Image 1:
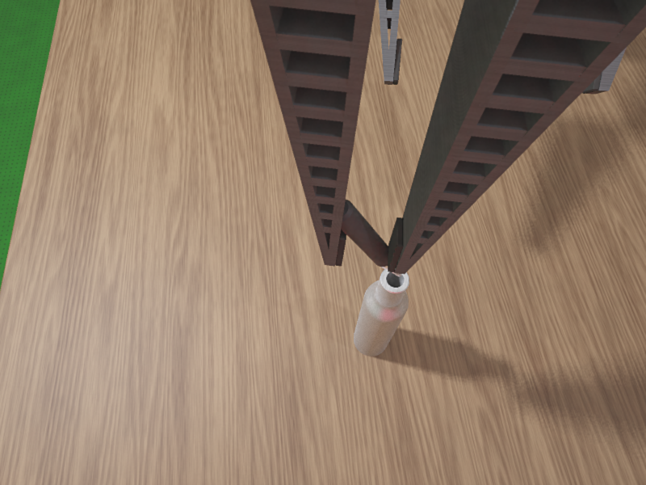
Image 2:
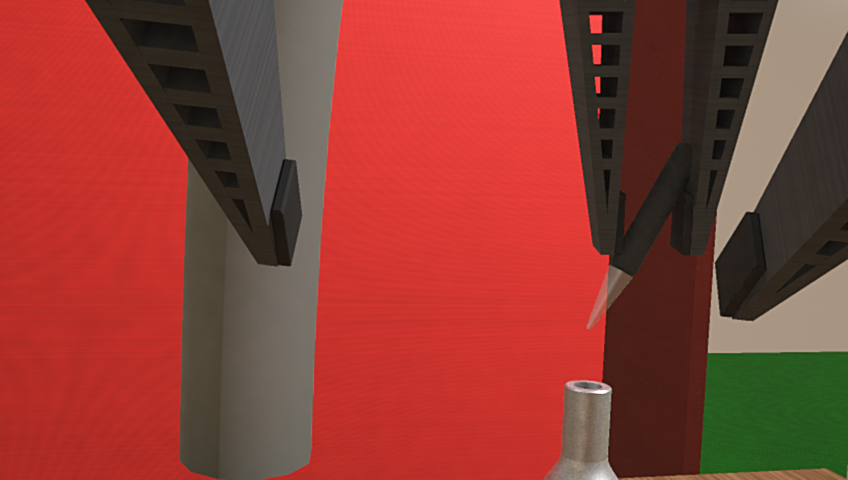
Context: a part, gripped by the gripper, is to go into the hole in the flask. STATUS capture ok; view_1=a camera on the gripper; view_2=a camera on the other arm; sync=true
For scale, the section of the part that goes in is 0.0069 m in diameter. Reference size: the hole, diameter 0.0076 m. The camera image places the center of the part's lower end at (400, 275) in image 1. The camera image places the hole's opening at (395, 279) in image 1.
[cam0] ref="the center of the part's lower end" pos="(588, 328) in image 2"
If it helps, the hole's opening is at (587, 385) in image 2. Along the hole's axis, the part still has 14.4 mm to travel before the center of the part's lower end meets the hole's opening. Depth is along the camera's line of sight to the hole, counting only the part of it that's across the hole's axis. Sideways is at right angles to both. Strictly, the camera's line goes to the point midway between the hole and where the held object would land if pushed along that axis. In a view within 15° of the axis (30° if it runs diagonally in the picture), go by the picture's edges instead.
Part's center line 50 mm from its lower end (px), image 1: (347, 217)
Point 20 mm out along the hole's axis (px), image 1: (403, 259)
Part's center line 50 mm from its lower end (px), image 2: (681, 164)
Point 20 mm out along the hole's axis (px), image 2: (591, 310)
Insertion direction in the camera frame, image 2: [-0.04, 1.00, 0.08]
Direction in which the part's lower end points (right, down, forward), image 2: [-0.49, 0.87, 0.03]
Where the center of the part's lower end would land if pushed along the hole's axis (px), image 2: (585, 382)
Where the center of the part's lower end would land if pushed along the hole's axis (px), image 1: (394, 288)

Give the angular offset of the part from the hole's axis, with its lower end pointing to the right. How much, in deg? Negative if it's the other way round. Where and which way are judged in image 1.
25

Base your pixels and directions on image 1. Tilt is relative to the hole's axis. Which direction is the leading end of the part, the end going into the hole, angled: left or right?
right

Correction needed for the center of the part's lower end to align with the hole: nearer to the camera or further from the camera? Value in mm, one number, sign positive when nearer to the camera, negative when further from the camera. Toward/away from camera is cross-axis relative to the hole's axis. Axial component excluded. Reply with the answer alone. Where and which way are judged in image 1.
-3.8

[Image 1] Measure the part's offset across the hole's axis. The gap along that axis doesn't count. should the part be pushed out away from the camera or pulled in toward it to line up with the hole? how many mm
pushed out away from the camera, 3.8 mm

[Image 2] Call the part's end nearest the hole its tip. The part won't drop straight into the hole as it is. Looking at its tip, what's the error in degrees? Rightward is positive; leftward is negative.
-26°

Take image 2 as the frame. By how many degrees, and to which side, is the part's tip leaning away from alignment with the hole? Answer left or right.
26 degrees, left
